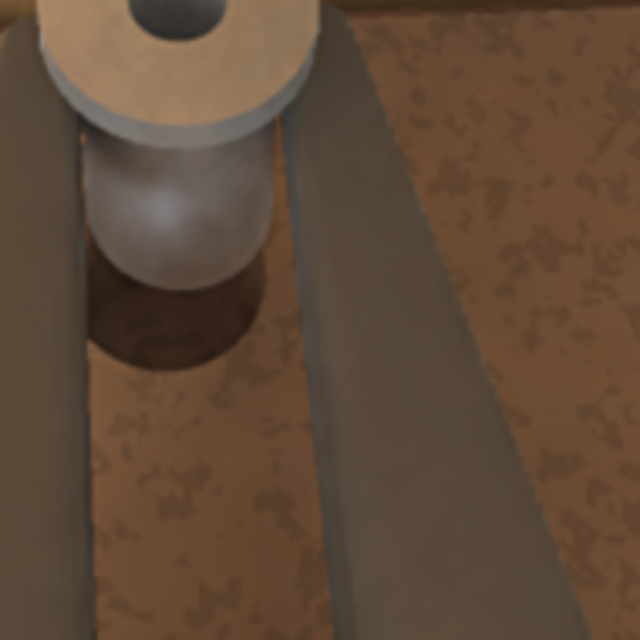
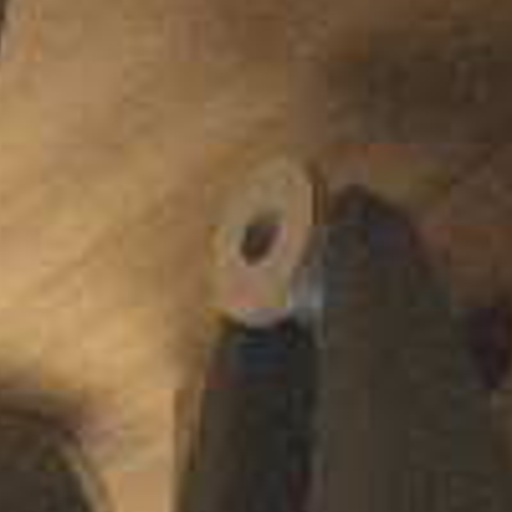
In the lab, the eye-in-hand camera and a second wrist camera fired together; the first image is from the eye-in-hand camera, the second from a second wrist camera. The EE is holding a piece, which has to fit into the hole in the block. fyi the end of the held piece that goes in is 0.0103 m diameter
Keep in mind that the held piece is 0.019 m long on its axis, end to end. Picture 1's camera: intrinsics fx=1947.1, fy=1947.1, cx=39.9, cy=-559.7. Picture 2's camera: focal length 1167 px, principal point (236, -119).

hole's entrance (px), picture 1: (163, 269)
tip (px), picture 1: (178, 200)
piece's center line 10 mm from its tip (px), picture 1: (177, 98)
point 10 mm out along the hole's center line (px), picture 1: (159, 176)
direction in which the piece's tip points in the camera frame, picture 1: [0.05, 0.78, 0.63]
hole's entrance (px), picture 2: (471, 339)
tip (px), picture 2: (423, 307)
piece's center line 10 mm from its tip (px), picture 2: (339, 270)
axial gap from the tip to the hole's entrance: 7 mm
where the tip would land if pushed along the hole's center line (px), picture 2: (478, 331)
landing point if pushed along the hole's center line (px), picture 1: (180, 264)

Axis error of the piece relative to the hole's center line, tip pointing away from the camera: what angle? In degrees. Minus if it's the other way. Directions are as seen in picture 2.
+1

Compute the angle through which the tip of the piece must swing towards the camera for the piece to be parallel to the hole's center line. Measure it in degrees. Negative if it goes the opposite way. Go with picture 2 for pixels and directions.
+1

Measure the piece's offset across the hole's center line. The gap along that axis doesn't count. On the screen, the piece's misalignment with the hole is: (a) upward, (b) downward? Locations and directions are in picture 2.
(a) upward

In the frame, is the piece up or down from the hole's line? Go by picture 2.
It's up from the line in the frame.

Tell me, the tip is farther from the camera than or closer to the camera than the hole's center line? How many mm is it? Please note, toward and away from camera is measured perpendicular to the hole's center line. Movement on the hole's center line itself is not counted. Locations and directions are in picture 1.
0 mm
